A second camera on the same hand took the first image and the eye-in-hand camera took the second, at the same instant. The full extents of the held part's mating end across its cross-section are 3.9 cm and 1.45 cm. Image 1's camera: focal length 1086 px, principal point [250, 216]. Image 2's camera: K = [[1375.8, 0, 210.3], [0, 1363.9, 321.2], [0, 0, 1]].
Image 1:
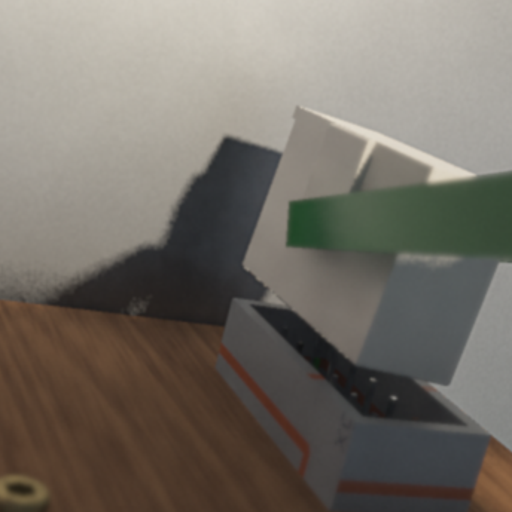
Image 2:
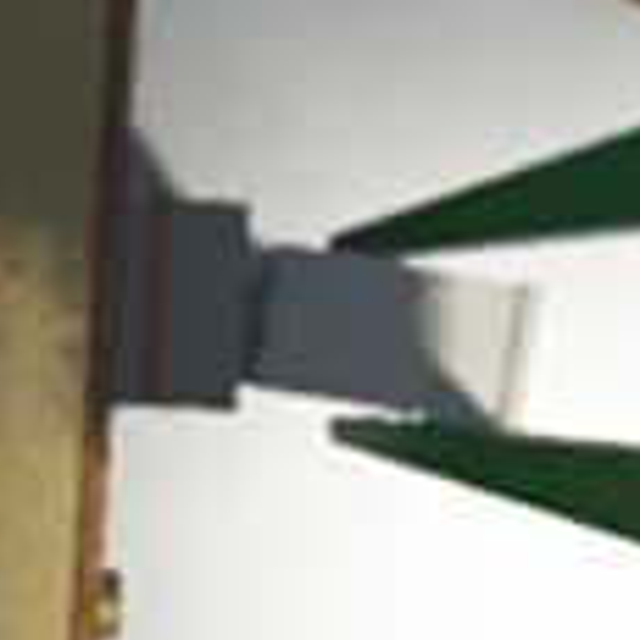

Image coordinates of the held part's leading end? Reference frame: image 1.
[335, 321]
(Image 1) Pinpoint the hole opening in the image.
[348, 359]
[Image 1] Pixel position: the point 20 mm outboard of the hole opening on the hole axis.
[386, 220]
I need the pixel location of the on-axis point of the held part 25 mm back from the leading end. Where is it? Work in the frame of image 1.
[398, 155]
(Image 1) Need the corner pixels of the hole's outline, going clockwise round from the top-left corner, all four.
[248, 303], [337, 315], [469, 426], [362, 416]
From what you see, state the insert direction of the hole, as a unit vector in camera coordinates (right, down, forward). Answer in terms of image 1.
[-0.24, 0.95, 0.19]
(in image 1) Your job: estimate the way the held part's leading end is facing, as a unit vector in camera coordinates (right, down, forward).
[-0.34, 0.93, 0.15]
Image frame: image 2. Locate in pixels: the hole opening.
[214, 317]
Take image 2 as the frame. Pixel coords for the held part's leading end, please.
[239, 318]
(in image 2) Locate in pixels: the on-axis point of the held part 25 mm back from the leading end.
[459, 356]
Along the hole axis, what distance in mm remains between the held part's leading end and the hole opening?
3.5 mm
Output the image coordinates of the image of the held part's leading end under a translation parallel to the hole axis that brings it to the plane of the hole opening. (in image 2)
[207, 316]
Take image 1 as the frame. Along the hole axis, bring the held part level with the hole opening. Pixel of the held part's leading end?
[329, 343]
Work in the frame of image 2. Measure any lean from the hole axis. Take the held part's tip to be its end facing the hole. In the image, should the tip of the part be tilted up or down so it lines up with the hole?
down
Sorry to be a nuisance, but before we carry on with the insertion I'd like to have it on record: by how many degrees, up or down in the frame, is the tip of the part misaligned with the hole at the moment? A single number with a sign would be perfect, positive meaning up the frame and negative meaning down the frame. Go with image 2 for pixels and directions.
+6°
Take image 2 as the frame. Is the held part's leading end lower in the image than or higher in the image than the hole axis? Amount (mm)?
higher, 0.1 mm
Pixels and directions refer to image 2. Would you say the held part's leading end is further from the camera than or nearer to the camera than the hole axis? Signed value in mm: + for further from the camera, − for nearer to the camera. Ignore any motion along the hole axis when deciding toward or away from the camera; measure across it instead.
+5.6
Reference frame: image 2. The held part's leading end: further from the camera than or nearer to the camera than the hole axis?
further
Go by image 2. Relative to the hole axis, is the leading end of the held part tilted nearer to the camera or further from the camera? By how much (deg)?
0 degrees
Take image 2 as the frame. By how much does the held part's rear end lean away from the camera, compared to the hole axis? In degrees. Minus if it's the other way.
0
